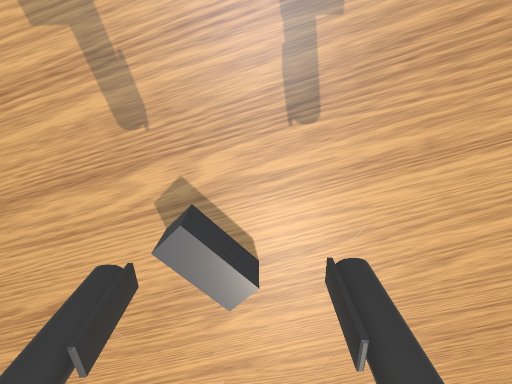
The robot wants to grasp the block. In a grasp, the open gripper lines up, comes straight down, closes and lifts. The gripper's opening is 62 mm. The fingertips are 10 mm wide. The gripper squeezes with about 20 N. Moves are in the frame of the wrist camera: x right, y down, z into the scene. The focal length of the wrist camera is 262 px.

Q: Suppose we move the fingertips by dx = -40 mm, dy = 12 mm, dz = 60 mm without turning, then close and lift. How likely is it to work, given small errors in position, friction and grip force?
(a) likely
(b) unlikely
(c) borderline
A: b

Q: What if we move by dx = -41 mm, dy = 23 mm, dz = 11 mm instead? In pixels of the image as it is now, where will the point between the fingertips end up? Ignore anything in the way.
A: (123, 325)

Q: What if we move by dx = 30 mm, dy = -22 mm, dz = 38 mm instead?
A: (301, 200)

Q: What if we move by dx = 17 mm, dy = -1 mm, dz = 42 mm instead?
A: (273, 243)

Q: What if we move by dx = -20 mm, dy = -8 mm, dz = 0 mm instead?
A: (170, 248)

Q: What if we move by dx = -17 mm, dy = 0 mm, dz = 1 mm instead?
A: (179, 271)
